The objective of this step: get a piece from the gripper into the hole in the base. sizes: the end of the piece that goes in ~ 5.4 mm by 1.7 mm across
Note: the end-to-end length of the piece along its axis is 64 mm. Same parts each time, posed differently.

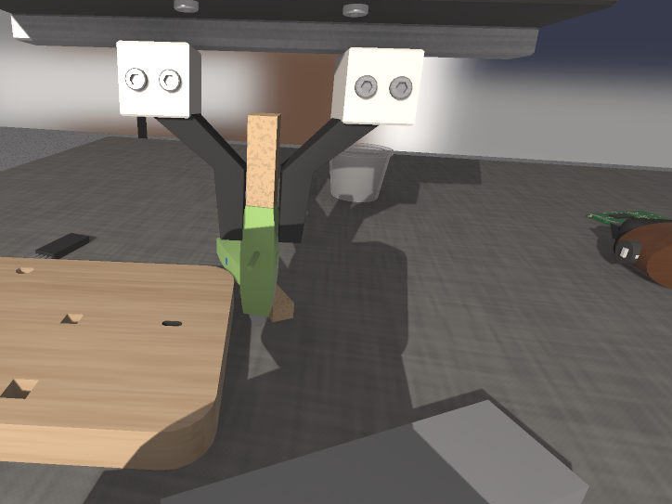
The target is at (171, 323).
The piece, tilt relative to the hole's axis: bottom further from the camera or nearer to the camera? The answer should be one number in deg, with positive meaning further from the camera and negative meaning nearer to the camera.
1
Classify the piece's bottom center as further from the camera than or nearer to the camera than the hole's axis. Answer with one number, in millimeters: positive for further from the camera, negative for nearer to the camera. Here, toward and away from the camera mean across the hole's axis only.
-2.6
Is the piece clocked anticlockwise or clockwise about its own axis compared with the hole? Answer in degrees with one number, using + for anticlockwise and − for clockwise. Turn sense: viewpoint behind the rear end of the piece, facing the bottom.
-11
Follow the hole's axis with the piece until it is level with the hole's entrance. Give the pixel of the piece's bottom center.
(257, 326)
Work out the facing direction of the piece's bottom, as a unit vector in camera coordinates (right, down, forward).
[-0.02, 0.92, 0.39]

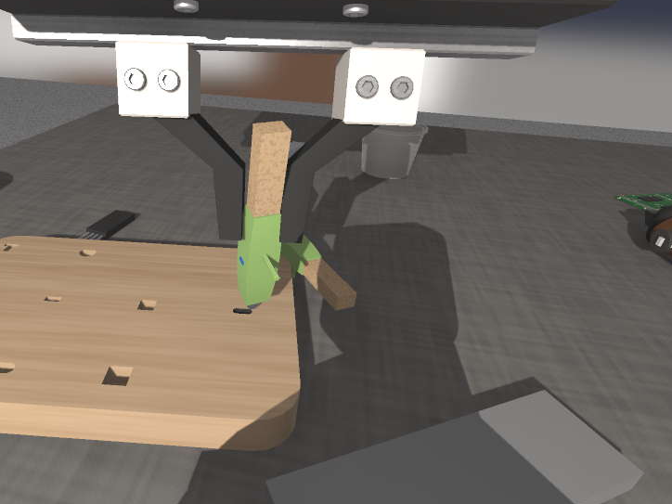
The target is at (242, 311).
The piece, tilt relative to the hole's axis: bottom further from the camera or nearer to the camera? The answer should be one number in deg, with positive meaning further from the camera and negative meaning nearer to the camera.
11
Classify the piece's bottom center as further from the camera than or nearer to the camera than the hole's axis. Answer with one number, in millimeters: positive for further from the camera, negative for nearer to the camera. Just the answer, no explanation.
0.2
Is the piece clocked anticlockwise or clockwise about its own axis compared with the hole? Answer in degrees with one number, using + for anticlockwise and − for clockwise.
23
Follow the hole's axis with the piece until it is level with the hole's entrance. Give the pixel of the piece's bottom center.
(252, 311)
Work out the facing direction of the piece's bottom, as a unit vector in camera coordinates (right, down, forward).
[-0.07, 0.77, 0.63]

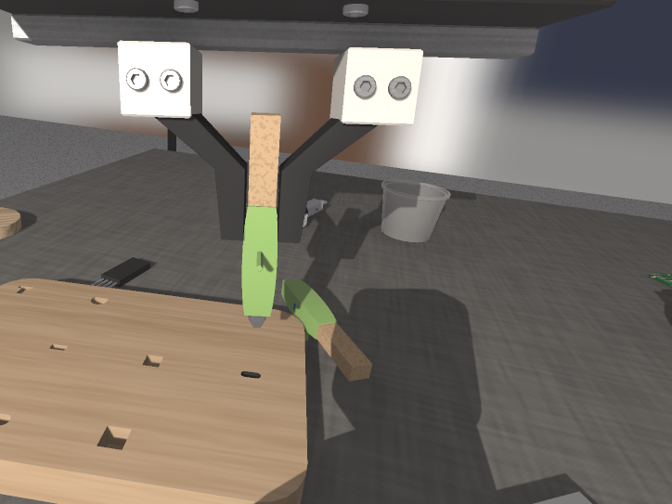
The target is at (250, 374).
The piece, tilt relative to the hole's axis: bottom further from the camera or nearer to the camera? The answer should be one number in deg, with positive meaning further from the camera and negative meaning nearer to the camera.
1
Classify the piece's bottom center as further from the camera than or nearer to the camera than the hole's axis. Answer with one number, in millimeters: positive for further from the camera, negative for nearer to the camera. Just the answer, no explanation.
3.6
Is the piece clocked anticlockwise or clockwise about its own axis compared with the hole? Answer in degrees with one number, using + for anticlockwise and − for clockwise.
4
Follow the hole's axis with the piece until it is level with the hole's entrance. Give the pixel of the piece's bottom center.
(252, 367)
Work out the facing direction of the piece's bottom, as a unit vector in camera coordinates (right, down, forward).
[-0.03, 0.93, 0.37]

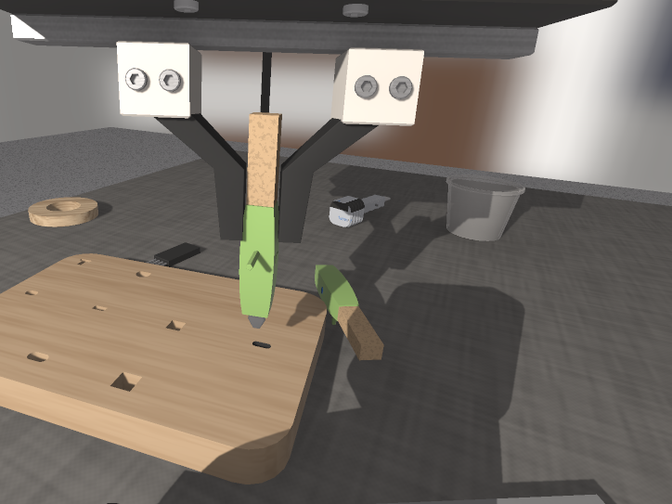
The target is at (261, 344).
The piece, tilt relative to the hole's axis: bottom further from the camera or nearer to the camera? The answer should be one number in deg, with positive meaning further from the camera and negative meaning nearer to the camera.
0
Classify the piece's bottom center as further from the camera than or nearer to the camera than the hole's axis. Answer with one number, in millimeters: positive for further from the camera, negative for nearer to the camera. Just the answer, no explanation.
-6.4
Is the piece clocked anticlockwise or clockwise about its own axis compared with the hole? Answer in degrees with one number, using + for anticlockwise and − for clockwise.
5
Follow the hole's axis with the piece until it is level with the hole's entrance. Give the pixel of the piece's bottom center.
(254, 356)
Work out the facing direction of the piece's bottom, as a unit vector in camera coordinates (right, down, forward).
[-0.03, 0.93, 0.36]

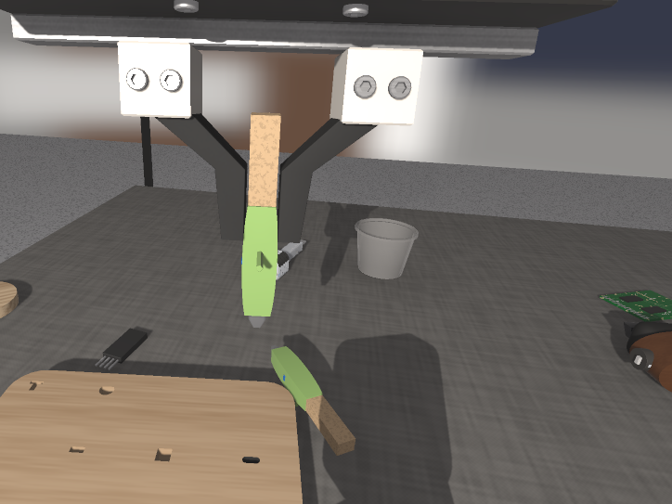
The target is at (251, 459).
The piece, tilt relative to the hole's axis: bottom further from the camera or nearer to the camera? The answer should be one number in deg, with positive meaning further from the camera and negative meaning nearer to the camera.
0
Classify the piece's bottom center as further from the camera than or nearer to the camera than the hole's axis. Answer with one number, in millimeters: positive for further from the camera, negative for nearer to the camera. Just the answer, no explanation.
0.0
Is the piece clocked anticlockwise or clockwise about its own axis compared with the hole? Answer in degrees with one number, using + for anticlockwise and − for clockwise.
0
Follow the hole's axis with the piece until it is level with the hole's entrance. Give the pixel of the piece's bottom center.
(251, 459)
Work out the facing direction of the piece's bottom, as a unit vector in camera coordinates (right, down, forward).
[-0.03, 0.93, 0.37]

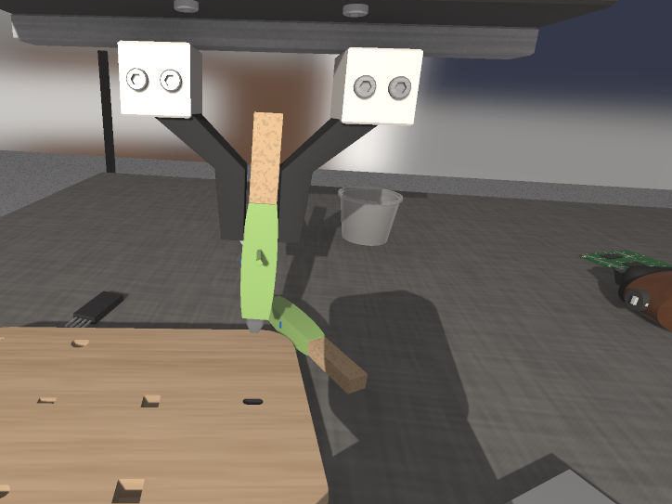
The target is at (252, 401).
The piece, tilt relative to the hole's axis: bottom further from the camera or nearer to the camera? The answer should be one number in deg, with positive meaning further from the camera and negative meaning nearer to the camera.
-4
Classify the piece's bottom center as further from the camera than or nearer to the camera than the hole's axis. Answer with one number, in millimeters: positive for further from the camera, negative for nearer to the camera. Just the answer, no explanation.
3.1
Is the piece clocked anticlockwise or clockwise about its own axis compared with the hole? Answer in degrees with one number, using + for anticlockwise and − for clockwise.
-5
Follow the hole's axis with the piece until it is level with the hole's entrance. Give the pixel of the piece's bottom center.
(251, 394)
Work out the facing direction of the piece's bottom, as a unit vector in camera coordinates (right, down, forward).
[-0.05, 0.96, 0.26]

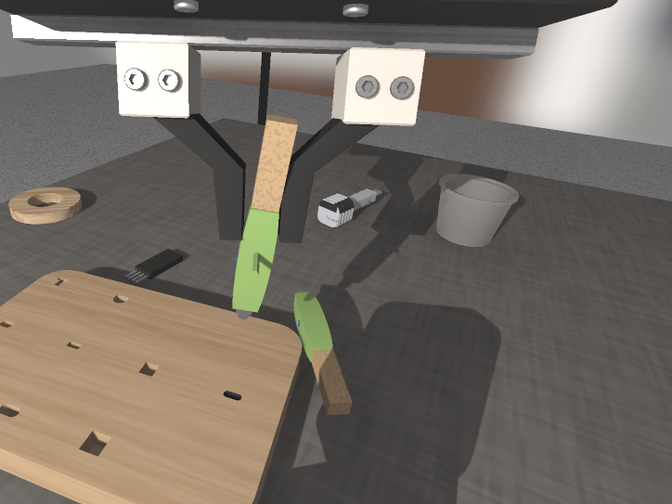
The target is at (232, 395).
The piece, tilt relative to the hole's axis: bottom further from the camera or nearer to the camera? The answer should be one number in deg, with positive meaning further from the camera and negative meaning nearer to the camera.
0
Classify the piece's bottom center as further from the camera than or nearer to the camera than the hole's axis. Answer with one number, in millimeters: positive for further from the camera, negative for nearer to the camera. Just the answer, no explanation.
6.6
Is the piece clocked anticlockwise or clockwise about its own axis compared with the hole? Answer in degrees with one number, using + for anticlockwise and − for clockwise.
16
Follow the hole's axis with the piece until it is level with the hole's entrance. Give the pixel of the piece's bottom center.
(239, 380)
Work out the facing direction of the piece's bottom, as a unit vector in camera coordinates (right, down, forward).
[-0.16, 0.86, 0.48]
